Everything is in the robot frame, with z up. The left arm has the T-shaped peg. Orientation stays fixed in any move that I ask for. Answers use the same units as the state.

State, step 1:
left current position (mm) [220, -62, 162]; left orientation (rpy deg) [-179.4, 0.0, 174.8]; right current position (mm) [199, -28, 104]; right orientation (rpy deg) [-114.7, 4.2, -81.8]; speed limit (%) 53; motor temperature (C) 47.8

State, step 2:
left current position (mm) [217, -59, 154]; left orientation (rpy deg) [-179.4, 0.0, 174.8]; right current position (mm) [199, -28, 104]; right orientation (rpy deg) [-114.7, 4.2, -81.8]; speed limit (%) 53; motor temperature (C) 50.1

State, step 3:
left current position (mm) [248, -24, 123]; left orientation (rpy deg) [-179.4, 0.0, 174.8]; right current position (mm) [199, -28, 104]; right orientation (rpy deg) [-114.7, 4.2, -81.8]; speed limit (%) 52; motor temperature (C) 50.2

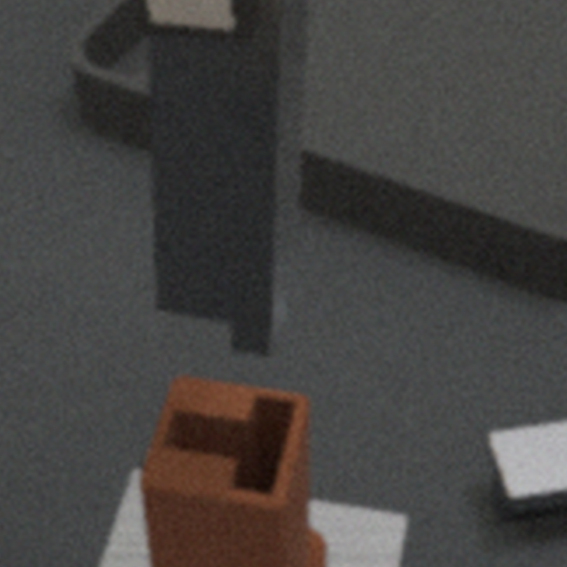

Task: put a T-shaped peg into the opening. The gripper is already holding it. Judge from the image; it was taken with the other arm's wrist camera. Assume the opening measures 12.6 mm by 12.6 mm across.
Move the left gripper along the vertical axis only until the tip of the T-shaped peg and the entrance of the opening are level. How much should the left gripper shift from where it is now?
[0, 0, -22]
